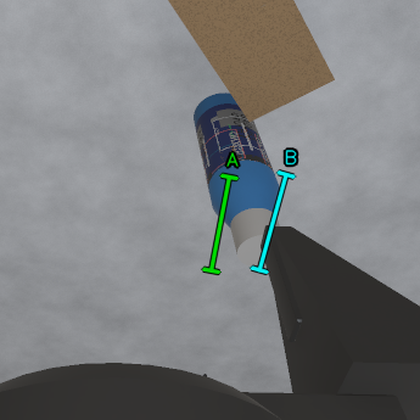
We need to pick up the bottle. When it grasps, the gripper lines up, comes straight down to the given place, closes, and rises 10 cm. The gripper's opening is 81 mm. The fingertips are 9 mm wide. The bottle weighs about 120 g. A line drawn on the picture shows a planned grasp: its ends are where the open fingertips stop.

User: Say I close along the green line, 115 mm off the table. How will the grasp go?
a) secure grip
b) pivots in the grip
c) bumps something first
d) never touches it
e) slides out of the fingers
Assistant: e
